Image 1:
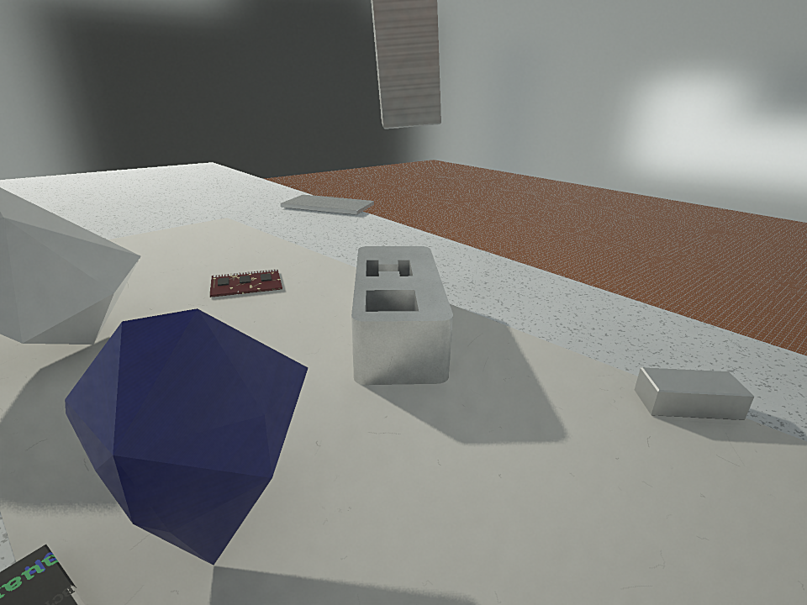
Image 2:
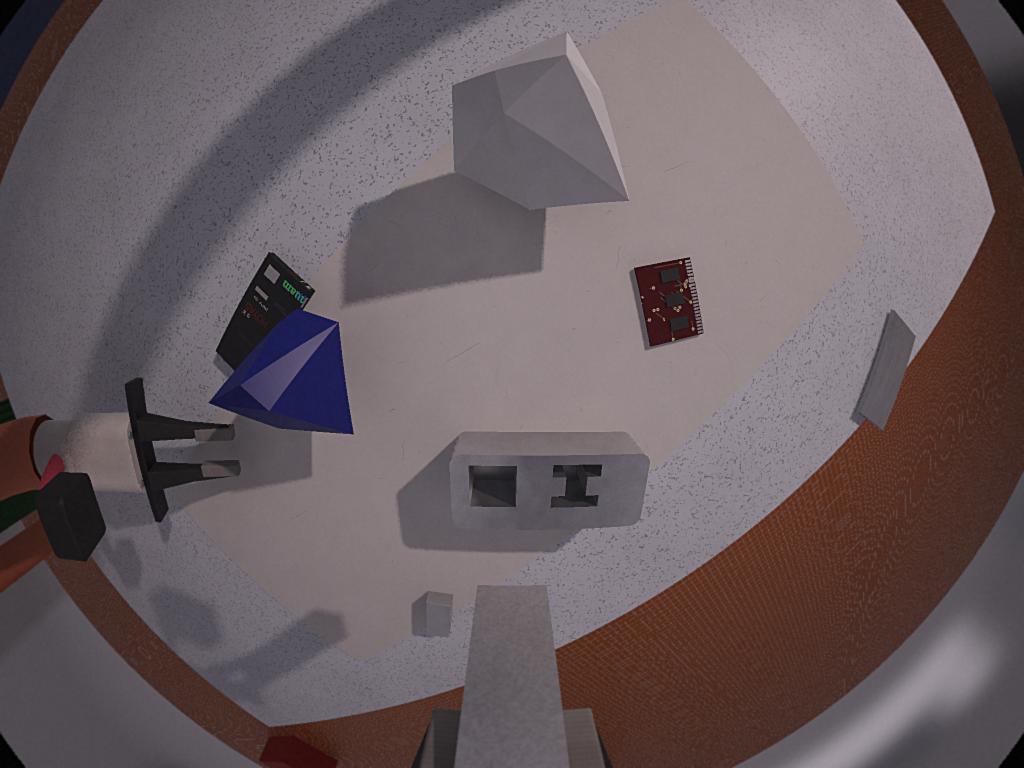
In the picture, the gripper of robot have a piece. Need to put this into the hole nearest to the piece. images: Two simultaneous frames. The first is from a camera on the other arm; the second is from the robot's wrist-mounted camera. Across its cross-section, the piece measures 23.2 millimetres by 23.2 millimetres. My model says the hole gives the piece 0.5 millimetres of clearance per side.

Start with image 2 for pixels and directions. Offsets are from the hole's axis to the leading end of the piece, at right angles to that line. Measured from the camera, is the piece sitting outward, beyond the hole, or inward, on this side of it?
Outward
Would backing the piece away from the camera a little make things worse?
Yes
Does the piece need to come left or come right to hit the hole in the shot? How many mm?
Left, 8 mm
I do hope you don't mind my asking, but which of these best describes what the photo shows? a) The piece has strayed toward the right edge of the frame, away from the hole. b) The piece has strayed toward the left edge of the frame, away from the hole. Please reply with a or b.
a
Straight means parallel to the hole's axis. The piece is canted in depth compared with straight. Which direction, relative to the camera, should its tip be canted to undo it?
Toward the camera
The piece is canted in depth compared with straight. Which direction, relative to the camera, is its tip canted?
Away from the camera
